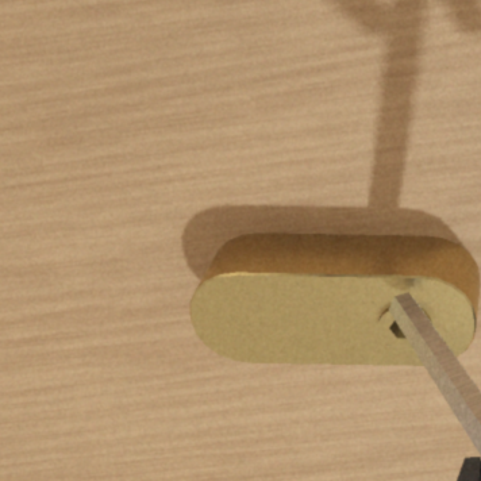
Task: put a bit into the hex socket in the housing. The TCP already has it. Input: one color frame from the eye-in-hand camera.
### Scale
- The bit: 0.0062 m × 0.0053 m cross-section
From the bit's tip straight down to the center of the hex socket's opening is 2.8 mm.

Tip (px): (402, 305)
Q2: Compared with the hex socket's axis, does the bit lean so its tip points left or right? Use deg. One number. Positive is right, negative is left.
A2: -23
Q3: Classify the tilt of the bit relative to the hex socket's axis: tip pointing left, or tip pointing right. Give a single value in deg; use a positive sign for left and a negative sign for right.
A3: 23
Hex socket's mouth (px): (404, 328)
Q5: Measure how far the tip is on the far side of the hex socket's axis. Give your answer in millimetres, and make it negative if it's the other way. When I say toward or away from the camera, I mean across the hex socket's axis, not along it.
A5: -9
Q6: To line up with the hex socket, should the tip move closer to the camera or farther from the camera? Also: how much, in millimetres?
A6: Farther, 9 mm
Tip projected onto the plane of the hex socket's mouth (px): (404, 295)
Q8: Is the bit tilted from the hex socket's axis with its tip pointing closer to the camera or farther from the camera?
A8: Farther
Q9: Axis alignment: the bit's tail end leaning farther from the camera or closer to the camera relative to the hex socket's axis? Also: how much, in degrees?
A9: Closer, 22°
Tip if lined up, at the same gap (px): (402, 338)
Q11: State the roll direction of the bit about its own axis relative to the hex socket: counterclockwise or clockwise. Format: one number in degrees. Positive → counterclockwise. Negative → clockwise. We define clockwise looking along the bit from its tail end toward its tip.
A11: 1
